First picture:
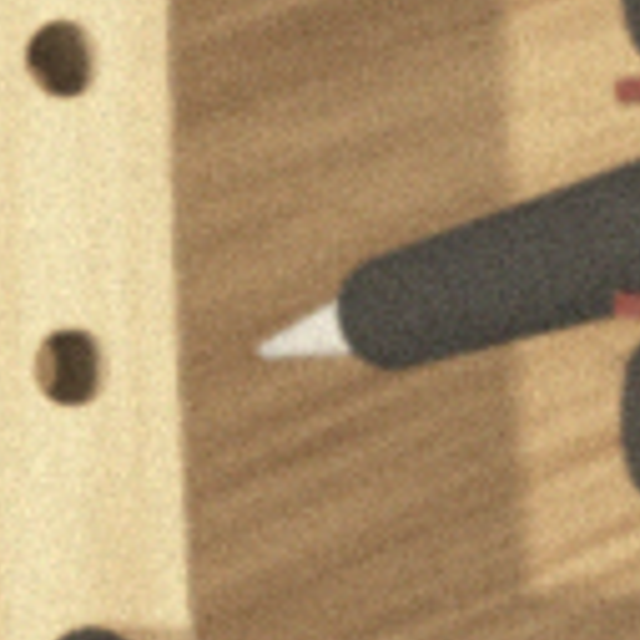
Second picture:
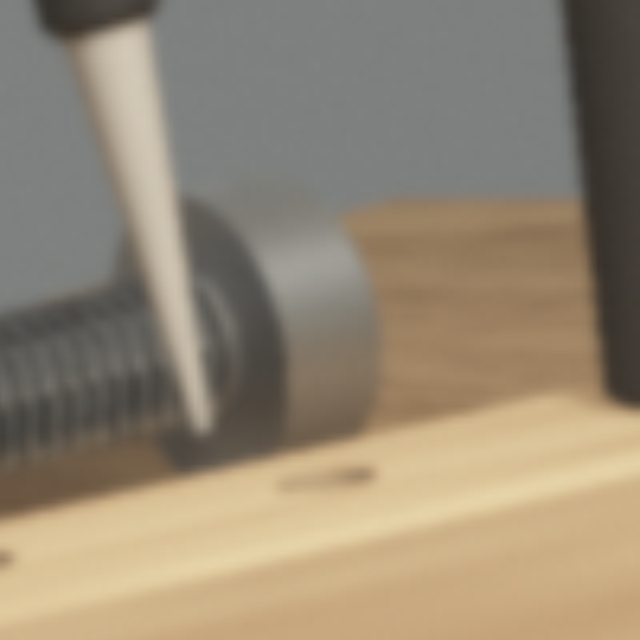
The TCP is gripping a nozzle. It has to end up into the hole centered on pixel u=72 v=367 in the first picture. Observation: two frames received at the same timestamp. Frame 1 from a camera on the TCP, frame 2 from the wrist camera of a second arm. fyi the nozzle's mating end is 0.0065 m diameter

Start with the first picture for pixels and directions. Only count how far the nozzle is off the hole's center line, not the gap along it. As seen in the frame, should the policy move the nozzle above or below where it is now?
Below
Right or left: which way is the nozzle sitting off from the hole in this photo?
right
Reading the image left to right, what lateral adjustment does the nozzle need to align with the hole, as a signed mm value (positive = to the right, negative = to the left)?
-18.6 mm
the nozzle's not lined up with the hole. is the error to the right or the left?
to the right
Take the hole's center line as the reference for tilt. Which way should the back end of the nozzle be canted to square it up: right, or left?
It should be canted left.
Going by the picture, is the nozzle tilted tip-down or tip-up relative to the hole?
tip-down
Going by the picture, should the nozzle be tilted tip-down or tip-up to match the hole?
tip-up
